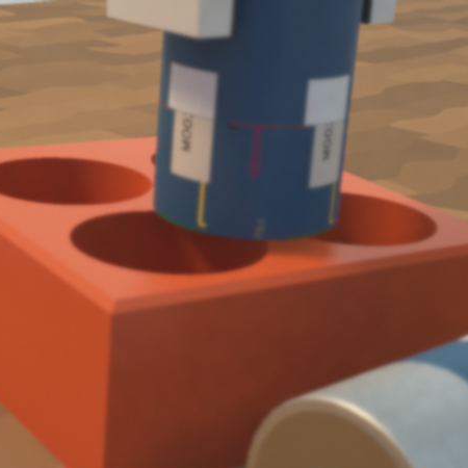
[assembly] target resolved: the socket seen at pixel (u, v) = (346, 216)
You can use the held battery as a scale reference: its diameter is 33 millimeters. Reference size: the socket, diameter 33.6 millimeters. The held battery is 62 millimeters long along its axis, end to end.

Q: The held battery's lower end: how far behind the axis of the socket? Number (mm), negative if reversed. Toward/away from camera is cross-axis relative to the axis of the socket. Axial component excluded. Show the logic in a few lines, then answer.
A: Bottom at (244, 211), socket at (346, 216)
Gap along the axis ≈ 2.2 mm
Pushed straight in, it lands at (243, 223)
Its miss has a component of 16.8 px toward the viewer
Scale that way ≈ 1.61 px/mm
Offset = 16.8 / 1.61 = 10.4 mm
=> -10.4
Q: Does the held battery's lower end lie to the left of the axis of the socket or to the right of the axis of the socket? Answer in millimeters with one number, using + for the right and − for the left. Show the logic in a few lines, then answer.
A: Bottom at (244, 211), socket at (346, 216)
Gap along the axis ≈ 2.2 mm
Pushed straight in, it lands at (243, 223)
Its miss has a component of 101.3 px to the left
Scale that way ≈ 5.5 px/mm
Offset = 101.3 / 5.5 = 18.4 mm
=> -18.4
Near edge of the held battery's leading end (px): (237, 240)
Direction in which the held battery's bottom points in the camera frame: [-0.07, 0.94, 0.32]
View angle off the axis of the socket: 73°
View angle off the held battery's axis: 73°
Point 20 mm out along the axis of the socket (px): (358, 111)
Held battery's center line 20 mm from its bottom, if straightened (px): (254, 101)
